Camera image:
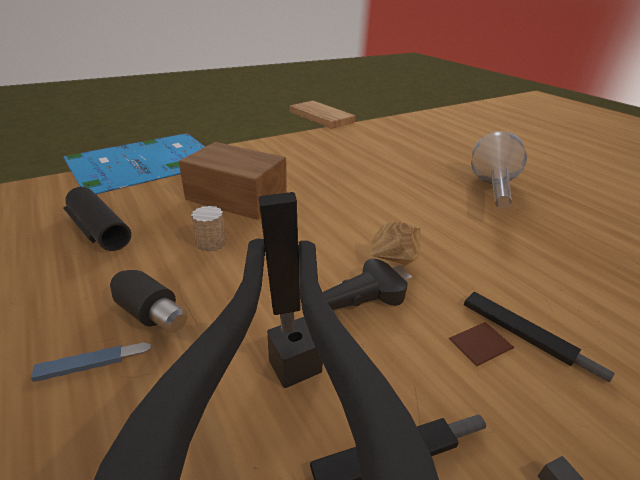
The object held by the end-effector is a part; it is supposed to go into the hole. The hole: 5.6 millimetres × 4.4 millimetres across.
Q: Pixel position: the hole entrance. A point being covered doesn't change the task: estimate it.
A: (295, 336)

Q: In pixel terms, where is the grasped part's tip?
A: (288, 329)

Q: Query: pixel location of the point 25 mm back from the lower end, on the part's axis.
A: (284, 287)

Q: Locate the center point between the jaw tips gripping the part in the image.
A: (282, 244)

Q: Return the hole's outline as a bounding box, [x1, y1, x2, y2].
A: [288, 331, 302, 341]

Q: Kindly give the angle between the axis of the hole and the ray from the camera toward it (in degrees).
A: 41.8

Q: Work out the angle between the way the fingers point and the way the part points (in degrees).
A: 79.3

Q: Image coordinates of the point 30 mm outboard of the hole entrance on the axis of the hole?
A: (295, 275)

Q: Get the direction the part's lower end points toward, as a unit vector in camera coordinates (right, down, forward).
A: [-0.01, 0.69, 0.72]

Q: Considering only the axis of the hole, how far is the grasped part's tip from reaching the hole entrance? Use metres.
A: 0.0067 m

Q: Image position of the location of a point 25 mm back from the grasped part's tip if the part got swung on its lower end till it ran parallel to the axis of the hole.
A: (287, 275)

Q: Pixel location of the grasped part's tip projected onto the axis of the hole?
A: (295, 324)

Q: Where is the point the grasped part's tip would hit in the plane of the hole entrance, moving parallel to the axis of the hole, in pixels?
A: (288, 341)

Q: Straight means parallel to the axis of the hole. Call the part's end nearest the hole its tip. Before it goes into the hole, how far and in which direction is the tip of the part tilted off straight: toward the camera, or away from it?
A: 11.6° away from the camera

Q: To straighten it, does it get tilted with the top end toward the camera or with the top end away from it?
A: Top away

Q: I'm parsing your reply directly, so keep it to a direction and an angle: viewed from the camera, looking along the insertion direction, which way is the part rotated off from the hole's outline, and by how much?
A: clockwise 16.0°

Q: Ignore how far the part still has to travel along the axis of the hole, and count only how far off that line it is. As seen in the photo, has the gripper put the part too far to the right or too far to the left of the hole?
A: It has put it too far to the left.

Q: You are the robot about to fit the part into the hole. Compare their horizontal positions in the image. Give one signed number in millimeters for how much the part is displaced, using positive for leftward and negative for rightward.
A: +2.6 mm

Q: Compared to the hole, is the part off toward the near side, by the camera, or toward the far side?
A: Toward the near side, 2.3 mm.
